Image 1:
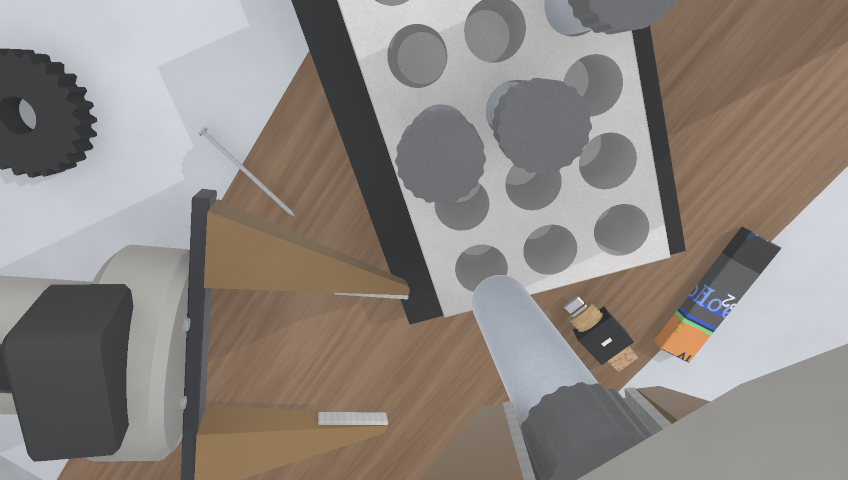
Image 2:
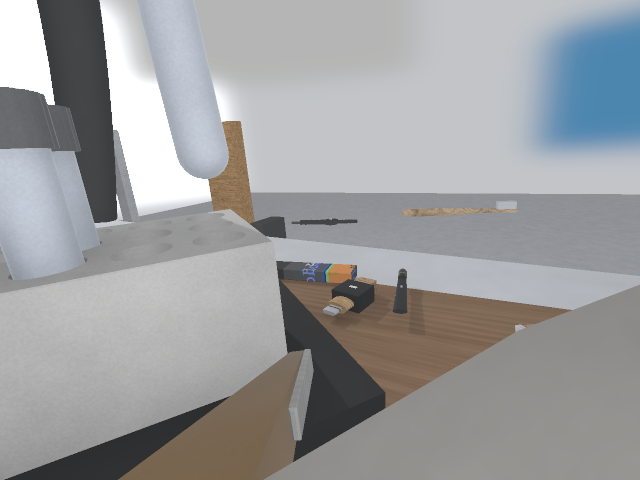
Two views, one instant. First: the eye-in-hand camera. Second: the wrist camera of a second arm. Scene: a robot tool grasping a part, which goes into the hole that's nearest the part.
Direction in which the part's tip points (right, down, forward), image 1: [-0.07, -0.24, 0.97]
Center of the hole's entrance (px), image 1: x=481, y=269
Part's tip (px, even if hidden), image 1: x=494, y=293
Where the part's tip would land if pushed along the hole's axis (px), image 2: x=219, y=236
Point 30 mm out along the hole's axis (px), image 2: x=204, y=150
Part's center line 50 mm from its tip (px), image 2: x=170, y=18
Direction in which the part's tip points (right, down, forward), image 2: [0.18, 0.97, 0.19]
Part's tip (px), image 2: x=209, y=178
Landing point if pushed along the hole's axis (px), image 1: x=488, y=268
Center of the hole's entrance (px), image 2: x=219, y=237
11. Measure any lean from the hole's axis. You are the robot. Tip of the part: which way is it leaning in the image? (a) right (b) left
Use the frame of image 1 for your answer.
b
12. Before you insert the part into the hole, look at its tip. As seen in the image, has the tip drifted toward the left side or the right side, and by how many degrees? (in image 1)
The left side, 7 degrees
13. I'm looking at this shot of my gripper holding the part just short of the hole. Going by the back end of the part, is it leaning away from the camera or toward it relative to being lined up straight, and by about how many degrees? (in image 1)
Toward the camera, 4°
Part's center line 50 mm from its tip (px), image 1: x=542, y=375
